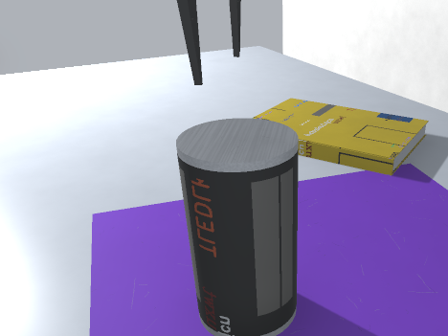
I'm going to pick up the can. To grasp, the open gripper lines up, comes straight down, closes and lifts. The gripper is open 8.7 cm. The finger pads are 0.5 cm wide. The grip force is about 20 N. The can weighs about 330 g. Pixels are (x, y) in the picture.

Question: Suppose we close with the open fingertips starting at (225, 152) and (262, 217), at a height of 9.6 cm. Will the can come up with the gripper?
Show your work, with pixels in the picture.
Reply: Way in: clear.
The fingers overlap it by 2.6 cm from their tips.
Width at the pads: 6.5 cm
Once gripped, the pads press on it head-on.
Weight: about 330 g
Center of mass: (243, 232), 0.1 cm horizontally from the middle of where it's gripped
The pads can hold that.
Answer: Yes.
